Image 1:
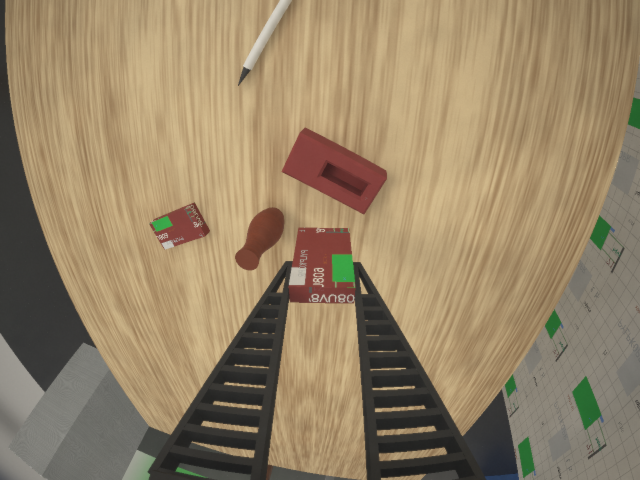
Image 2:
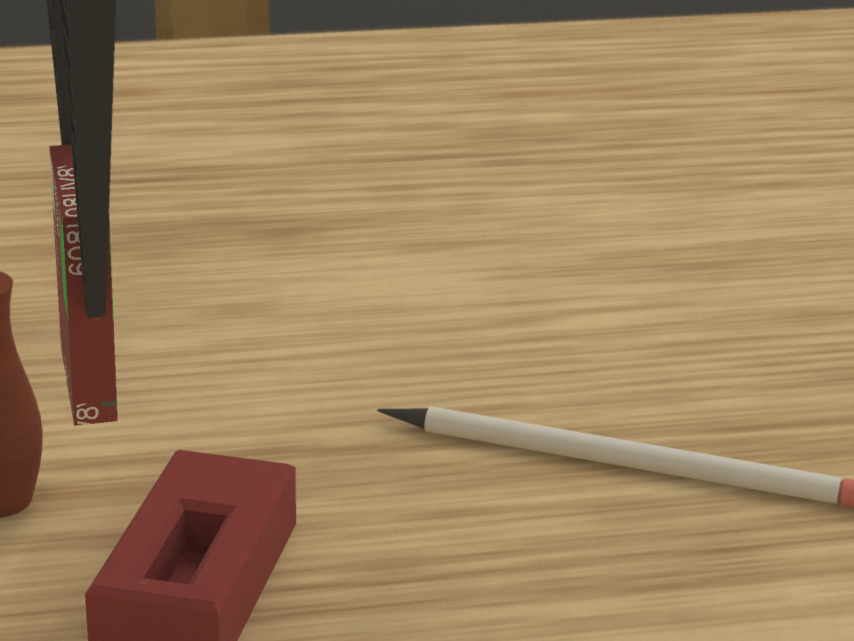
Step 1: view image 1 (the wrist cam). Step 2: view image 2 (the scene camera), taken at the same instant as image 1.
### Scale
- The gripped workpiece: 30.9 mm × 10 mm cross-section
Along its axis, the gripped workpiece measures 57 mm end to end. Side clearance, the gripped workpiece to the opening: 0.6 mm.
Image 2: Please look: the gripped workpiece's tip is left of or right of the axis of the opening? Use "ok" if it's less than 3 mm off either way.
Left

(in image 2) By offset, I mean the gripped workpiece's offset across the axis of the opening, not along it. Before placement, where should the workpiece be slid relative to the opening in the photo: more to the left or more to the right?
It should be slid more to the right.

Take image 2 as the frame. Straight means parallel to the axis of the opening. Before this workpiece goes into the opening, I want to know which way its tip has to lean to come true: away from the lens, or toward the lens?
Toward the lens

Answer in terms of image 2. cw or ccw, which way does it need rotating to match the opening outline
cw

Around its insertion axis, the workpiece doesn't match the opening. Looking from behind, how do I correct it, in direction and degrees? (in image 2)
Clockwise by 26°

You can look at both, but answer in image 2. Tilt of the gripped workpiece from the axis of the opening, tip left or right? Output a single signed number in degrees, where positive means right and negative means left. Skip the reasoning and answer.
-1

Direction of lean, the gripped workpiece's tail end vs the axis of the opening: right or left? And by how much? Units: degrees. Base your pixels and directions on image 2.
Right, 1°

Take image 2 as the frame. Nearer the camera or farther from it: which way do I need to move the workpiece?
Nearer the camera.

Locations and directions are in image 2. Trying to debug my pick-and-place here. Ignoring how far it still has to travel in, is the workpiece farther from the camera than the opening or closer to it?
Farther
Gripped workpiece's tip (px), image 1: [323, 234]
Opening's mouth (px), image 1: [344, 180]
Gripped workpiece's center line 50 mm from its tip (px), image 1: [322, 286]
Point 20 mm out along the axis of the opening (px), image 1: [341, 191]
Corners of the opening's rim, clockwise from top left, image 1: [327, 163], [368, 185], [360, 198], [320, 176]
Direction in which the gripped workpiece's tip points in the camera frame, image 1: [0.02, -0.51, 0.86]
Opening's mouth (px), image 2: [185, 540]
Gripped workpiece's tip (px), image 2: [88, 384]
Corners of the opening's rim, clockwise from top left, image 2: [183, 503], [226, 508], [187, 579], [141, 572]
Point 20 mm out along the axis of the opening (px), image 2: [182, 469]
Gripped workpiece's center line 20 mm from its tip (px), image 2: [85, 314]
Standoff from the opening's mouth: 41.6 mm
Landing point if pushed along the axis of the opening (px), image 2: [97, 532]
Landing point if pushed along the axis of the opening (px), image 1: [332, 206]

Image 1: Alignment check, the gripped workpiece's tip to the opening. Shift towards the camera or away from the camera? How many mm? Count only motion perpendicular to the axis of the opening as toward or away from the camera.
Towards, 21.8 mm

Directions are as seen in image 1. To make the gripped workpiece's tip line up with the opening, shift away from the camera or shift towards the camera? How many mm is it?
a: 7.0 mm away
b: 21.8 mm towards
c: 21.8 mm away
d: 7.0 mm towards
b
